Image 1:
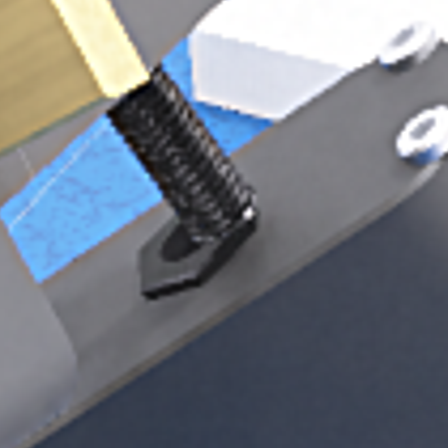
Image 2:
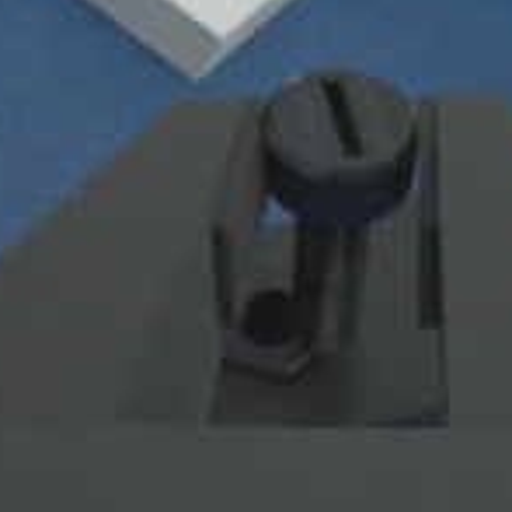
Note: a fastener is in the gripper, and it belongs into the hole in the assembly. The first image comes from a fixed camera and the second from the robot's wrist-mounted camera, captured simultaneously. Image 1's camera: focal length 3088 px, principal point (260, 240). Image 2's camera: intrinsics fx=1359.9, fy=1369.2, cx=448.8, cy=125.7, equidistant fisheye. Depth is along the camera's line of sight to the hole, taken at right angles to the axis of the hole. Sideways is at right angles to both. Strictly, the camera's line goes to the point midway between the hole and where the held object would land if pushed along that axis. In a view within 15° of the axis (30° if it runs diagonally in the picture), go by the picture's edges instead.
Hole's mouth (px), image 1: (191, 234)
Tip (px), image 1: (225, 218)

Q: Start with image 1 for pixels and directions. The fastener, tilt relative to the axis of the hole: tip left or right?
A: Left

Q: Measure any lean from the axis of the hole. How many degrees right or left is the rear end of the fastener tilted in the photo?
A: 5.2° right.
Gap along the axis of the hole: 1.5 mm
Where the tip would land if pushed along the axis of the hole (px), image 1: (234, 228)
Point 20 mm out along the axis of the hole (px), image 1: (73, 100)
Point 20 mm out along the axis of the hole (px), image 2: (256, 204)
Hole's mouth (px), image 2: (271, 317)
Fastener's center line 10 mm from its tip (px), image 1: (174, 147)

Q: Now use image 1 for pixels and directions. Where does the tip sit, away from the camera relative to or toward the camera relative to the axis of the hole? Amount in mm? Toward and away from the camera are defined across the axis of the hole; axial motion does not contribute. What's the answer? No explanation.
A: 5.9 mm toward

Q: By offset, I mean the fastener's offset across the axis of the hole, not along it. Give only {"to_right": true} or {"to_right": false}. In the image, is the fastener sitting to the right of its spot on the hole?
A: {"to_right": true}

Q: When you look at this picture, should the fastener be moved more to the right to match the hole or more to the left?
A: left
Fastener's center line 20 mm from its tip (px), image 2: (333, 217)

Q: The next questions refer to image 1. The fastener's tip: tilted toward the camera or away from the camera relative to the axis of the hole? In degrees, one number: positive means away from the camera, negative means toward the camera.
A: 3.0
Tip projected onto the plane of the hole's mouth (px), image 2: (324, 339)
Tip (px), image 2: (323, 331)

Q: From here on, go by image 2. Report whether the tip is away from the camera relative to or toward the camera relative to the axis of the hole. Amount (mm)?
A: 3.9 mm toward

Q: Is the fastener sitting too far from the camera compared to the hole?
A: No
